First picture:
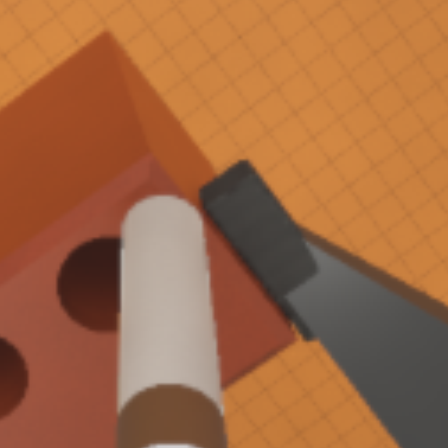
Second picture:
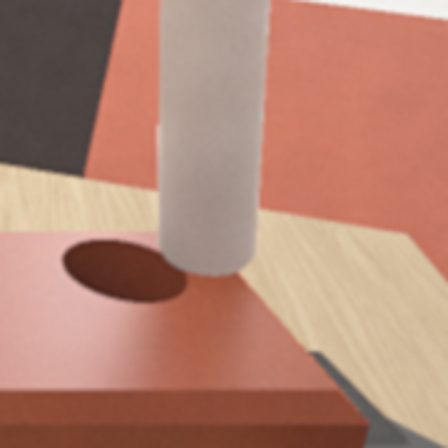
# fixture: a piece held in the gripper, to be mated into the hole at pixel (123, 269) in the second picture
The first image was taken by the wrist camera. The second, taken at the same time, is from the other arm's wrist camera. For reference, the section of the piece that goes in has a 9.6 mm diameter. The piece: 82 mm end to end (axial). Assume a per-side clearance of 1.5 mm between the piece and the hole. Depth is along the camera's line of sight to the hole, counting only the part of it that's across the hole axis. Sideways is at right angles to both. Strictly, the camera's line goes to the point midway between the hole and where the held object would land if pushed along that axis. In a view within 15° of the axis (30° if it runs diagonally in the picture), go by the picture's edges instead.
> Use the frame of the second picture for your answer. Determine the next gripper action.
Tilt the piece's rear end 6° to the right and 5° away from the viewer, pivoting on its tip. Shift the piece 7.6 mm to the left and 6.0 mm toward the viewer. Then push it straight in.

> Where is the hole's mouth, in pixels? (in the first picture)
(108, 285)

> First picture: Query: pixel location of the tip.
(163, 228)

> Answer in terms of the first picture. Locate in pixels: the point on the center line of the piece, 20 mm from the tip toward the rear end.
(166, 314)

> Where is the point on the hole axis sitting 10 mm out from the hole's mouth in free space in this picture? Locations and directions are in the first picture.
(115, 319)

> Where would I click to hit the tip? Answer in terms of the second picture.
(205, 252)

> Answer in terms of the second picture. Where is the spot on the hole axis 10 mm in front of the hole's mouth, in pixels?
(135, 183)

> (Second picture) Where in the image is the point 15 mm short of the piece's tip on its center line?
(209, 126)

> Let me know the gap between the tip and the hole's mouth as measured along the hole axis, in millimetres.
0.7 mm

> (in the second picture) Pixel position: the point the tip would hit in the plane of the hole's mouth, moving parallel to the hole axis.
(204, 258)

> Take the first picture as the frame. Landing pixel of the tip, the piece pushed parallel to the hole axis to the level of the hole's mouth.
(162, 226)

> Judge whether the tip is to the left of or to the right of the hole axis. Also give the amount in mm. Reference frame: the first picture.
right, 7.9 mm

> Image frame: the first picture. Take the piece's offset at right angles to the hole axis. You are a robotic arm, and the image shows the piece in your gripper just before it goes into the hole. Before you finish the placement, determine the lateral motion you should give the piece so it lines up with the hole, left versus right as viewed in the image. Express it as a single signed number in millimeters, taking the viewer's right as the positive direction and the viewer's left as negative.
-7.9 mm
